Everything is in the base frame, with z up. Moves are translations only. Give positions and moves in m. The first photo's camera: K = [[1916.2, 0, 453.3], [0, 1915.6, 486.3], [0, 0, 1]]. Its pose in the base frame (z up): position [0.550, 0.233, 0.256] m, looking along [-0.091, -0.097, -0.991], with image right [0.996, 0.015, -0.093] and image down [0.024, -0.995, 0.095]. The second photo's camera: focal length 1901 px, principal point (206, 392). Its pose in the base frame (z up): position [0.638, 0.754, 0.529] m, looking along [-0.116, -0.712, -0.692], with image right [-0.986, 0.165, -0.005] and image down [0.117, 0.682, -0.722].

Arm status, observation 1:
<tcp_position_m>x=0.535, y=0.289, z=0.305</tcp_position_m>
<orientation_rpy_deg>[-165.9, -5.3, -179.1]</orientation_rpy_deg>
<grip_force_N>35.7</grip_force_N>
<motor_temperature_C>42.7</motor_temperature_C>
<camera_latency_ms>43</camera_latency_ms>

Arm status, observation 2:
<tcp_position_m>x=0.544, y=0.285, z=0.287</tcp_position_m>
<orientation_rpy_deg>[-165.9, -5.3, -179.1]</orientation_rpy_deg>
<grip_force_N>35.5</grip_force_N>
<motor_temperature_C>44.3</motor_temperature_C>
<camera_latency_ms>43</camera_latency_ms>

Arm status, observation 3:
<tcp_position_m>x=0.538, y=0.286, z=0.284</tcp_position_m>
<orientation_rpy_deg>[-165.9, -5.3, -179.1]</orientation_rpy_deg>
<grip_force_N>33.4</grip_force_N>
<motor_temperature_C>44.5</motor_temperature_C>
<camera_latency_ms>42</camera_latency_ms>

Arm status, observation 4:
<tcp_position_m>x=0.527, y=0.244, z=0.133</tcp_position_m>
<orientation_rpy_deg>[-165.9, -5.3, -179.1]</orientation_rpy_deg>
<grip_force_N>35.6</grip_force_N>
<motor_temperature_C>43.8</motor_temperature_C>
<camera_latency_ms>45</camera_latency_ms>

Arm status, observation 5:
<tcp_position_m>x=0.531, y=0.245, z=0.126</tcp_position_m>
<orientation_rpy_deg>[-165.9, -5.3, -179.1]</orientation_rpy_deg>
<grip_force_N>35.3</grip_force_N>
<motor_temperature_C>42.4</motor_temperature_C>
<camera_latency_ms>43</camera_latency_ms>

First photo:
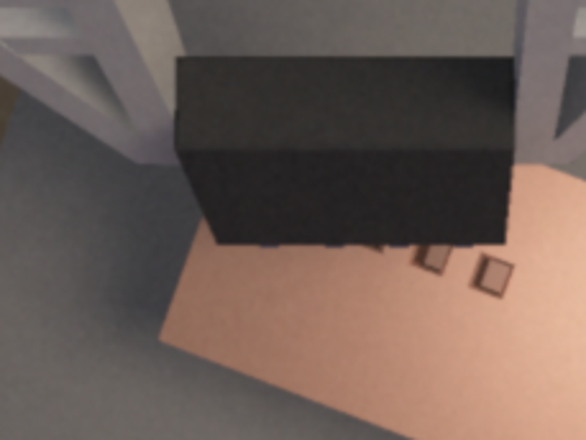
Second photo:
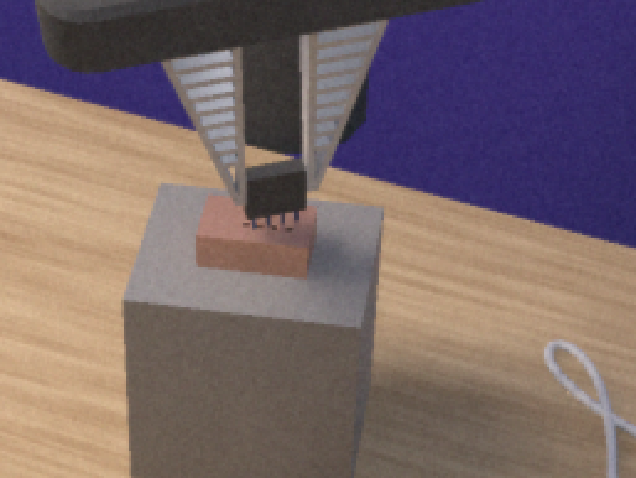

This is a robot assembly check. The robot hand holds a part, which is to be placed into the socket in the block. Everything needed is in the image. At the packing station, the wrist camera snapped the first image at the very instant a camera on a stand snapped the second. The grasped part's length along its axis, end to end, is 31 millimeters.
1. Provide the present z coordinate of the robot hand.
0.126 m
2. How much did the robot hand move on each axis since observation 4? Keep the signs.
x=0.004, y=0.001, z=-0.007
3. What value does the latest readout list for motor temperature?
42.4 C
